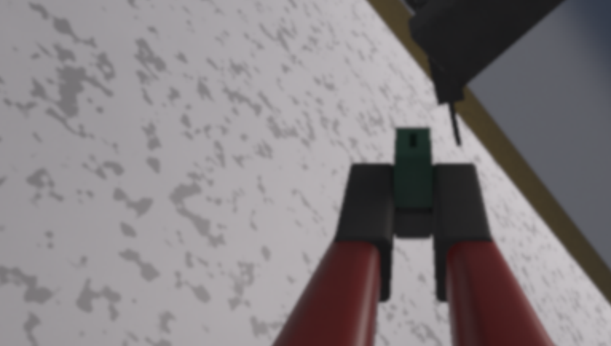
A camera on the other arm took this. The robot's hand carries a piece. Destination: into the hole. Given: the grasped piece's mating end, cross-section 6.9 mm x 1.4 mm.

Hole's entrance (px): (413, 140)
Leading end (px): (457, 138)
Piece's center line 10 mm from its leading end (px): (449, 100)
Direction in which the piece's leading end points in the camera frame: [0.20, 0.86, 0.46]
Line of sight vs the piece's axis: 60°
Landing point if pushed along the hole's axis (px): (457, 140)
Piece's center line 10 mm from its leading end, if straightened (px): (458, 98)
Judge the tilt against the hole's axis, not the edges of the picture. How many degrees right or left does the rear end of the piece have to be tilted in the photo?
11° right.
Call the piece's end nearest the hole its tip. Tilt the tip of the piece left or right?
Left
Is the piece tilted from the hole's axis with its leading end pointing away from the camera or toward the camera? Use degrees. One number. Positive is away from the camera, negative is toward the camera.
3
